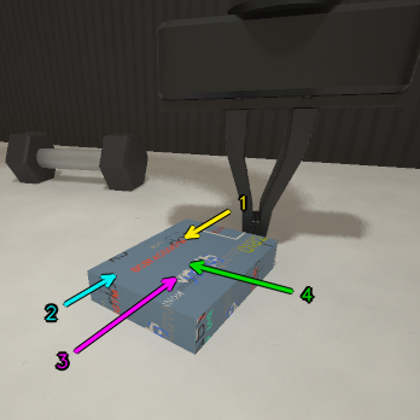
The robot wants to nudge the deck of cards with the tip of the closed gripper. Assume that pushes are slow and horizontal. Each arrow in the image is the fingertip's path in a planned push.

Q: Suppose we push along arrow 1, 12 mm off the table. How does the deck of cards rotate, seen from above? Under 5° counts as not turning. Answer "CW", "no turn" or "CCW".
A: CCW
